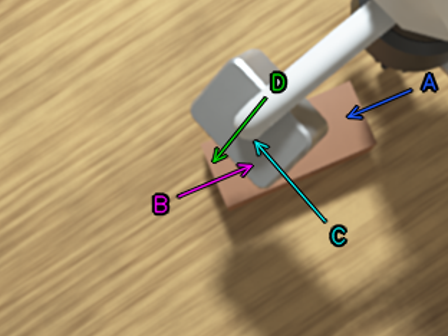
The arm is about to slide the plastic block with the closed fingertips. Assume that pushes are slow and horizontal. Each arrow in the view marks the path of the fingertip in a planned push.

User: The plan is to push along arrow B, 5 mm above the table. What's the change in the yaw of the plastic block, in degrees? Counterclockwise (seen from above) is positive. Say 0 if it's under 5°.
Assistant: 0
